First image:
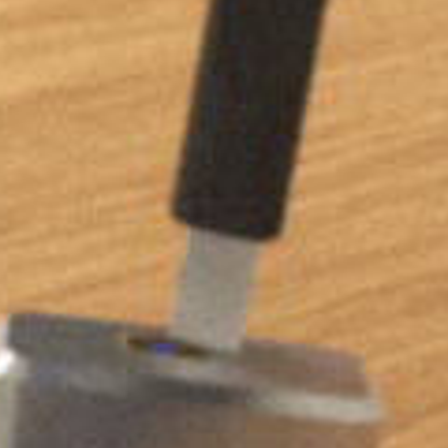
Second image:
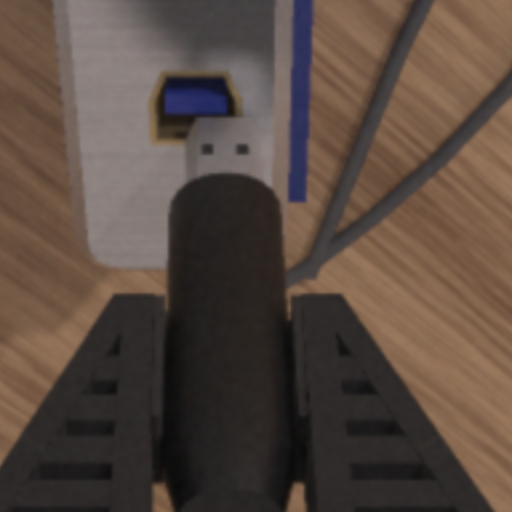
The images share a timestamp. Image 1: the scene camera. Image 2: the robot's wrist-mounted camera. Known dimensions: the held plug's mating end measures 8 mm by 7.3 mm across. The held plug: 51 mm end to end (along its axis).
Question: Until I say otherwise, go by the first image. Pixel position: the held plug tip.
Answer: (203, 339)

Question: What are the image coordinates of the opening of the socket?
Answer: (164, 346)

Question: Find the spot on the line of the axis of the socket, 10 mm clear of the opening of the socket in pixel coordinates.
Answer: (176, 251)

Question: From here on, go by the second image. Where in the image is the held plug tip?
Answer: (223, 144)

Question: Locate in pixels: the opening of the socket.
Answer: (195, 108)

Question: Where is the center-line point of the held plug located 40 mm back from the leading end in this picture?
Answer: (228, 426)

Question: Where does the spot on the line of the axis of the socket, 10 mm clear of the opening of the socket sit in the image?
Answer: (191, 162)

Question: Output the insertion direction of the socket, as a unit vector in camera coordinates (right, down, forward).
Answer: [0.03, -0.65, 0.76]

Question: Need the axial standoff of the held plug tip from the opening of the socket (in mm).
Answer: 0.5 mm

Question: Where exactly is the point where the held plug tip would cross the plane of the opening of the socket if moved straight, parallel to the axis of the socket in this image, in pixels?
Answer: (223, 141)

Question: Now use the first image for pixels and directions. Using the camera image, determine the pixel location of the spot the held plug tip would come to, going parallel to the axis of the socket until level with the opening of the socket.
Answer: (202, 343)

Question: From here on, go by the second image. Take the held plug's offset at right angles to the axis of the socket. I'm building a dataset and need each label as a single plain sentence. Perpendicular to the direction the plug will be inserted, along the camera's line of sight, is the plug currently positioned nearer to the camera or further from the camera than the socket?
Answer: It is positioned further from the camera.

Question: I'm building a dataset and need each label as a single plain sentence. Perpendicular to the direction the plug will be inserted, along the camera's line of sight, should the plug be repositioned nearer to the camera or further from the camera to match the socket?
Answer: It should be repositioned nearer to the camera.

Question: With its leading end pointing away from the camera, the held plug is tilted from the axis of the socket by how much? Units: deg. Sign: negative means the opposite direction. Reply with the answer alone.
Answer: -3

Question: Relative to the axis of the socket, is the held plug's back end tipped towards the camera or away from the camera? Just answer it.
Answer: away

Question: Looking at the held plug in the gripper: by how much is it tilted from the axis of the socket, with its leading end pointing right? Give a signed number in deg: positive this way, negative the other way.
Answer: -2

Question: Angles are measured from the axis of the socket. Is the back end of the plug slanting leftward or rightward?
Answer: It slants rightward.

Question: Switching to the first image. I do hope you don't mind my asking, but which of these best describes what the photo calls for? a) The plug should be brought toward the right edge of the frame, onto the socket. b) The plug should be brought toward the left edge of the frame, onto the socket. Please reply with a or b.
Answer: b

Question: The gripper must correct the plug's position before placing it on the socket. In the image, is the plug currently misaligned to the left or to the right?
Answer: To the right
